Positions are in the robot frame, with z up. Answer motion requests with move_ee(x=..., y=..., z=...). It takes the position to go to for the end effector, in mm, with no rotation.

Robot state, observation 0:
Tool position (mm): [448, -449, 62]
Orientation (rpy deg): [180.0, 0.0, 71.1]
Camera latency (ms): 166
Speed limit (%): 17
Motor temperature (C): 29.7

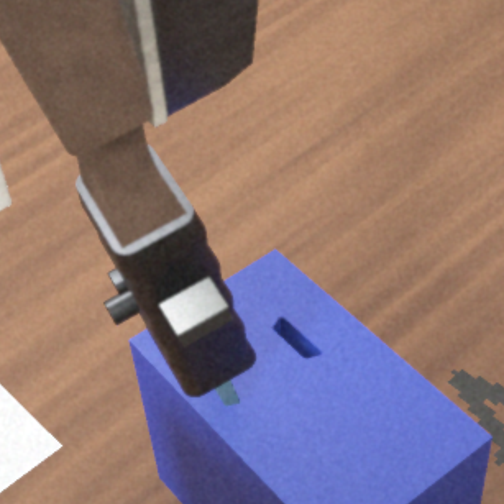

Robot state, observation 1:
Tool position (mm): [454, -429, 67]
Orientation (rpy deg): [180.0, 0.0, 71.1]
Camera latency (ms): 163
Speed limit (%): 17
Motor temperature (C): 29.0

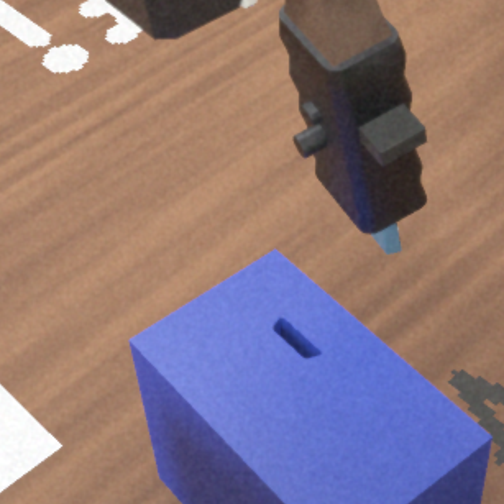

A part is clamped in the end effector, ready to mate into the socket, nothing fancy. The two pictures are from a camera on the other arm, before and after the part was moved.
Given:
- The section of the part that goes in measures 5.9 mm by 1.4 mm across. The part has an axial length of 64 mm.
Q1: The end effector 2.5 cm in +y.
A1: move_ee(x=454, y=-404, z=67)
